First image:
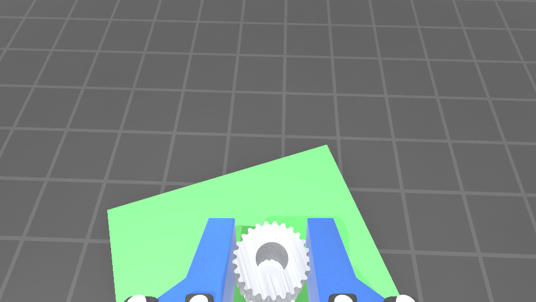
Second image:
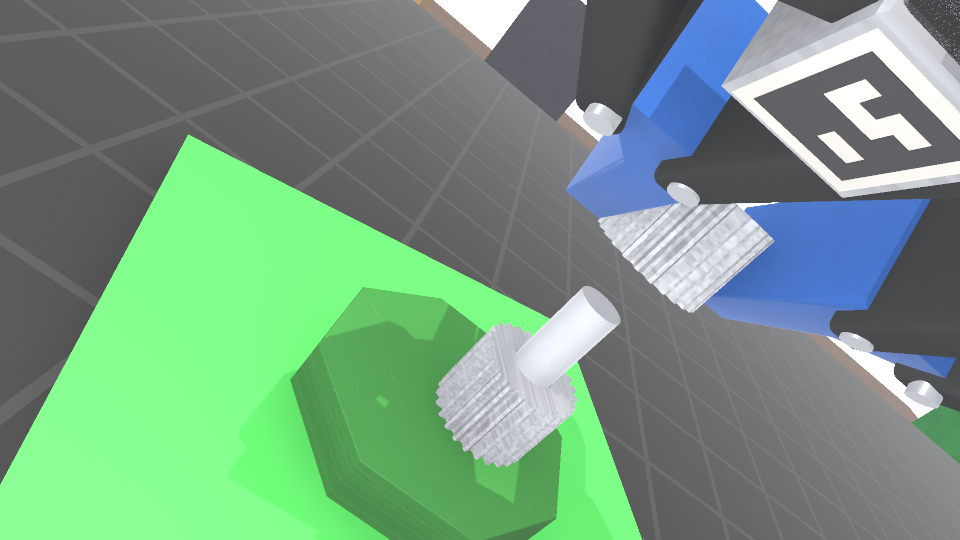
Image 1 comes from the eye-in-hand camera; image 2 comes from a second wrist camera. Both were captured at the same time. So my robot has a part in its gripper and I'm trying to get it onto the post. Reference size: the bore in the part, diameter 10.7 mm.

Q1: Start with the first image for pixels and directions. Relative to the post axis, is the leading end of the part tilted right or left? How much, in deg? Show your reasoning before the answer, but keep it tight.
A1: Leading end at (270, 273)
10 mm back along its center line: (270, 266)
If it were straight, that would be at (269, 269)
The difference has a component of 1.0 px right
At about 2.88 px/mm, that's 1.0 / 2.88 = 0.3 mm
Its back end leans asin(0.3 / 10) = 2° that way, so its leading end points left
=> 2 degrees left
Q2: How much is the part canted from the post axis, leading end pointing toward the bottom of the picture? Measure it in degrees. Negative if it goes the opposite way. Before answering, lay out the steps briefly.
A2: Leading end at (270, 273)
10 mm back along its center line: (270, 266)
If it were straight, that would be at (269, 269)
The difference has a component of 2.8 px toward the top of the picture
At about 3.01 px/mm, that's 2.8 / 3.01 = 0.9 mm
Its back end leans asin(0.9 / 10) = 5° that way, so its leading end points toward the bottom of the picture
=> 5
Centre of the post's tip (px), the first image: (270, 278)
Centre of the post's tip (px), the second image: (601, 304)
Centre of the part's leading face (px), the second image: (645, 264)
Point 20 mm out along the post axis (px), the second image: (674, 237)
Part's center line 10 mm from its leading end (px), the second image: (684, 227)
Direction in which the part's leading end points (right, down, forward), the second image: [-0.65, 0.69, 0.33]
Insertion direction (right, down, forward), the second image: [-0.61, 0.67, 0.42]
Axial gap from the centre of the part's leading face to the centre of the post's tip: 12.3 mm
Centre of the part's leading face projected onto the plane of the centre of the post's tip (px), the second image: (601, 304)
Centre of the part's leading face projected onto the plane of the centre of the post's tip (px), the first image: (270, 278)
